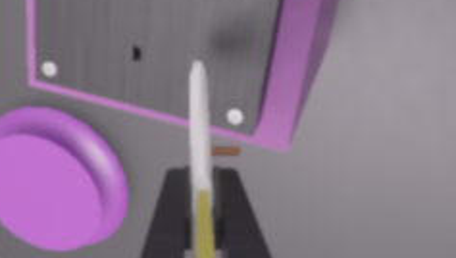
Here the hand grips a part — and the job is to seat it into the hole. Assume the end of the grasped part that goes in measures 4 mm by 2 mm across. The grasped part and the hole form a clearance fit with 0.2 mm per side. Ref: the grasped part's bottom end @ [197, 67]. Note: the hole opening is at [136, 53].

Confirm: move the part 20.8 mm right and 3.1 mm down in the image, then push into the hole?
No. That move goes the wrong way. Tilt the part's tail end 18 deg left and 6 deg up in the image, pivoting on its leading end. Twist it 6 deg clockwise, as seen from its tail end. Shift the part 20.8 mm left and 3.1 mm down in the image. Then slide it straight in.
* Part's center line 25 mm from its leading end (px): [199, 123]
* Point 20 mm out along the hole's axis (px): [106, 82]
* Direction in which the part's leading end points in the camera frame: [0.00, -0.57, 0.82]
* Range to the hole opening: 17.7 cm
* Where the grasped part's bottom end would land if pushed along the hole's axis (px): [210, 52]
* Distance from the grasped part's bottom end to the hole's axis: 21.0 mm
